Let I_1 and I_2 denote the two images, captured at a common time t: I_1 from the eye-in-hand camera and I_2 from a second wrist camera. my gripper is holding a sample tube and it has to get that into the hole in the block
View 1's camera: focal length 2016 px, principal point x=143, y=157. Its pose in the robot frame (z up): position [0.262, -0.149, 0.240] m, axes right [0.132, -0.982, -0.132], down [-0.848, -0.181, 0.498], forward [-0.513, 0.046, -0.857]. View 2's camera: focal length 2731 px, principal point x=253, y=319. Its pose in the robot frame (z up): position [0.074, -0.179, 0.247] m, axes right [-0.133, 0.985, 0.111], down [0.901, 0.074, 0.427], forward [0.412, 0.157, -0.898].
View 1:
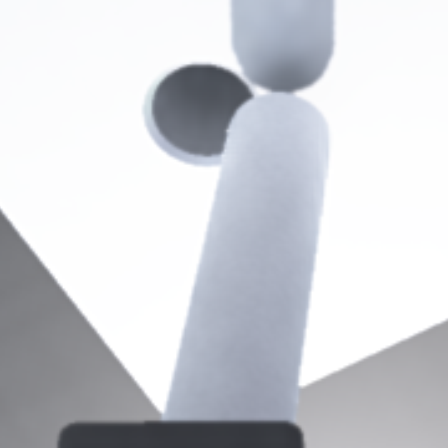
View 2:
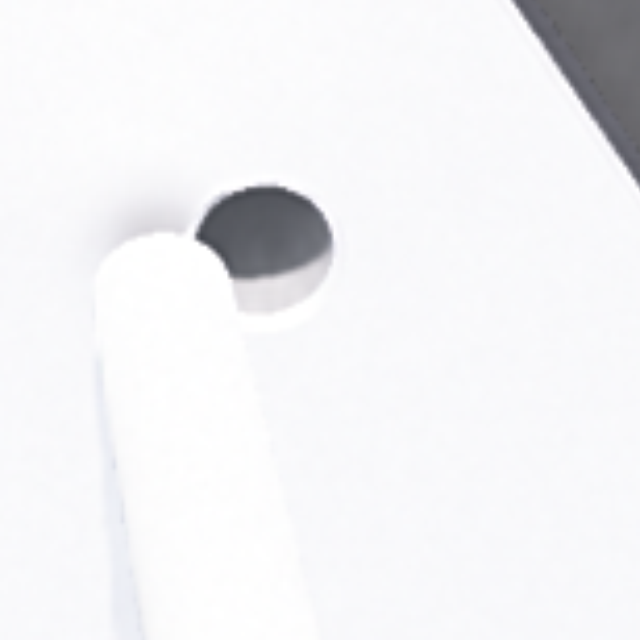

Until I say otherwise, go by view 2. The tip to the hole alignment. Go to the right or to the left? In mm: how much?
right, 8.5 mm

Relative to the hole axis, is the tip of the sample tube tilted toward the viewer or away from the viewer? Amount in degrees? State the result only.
toward, 2.3°

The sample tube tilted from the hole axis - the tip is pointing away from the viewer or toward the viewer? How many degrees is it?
toward, 2.3°

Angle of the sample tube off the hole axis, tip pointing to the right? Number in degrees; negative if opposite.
-0.2
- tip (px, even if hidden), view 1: x=280, y=135
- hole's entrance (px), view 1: x=203, y=114
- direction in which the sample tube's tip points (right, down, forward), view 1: [0.14, -0.46, 0.87]
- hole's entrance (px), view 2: x=264, y=256
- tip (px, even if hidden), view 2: x=159, y=293
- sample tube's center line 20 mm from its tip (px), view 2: x=186, y=422
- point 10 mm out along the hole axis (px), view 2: x=279, y=310
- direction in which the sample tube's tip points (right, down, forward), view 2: [-0.12, -0.46, 0.88]
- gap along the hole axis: 4.5 mm
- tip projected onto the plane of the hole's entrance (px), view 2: x=155, y=268
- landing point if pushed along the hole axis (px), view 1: x=284, y=114

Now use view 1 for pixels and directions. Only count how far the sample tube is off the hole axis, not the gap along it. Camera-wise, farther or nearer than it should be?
Nearer
